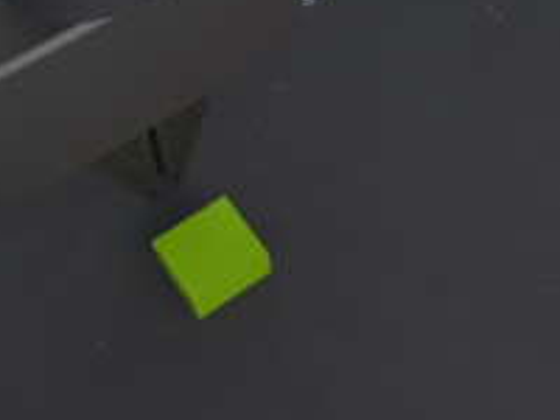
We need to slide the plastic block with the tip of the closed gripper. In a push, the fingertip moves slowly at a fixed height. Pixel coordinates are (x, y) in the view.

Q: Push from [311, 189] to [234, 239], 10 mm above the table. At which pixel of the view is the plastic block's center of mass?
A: [212, 256]

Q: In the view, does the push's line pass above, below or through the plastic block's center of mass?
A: Through it

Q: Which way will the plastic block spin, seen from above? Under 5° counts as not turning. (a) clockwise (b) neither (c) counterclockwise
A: b
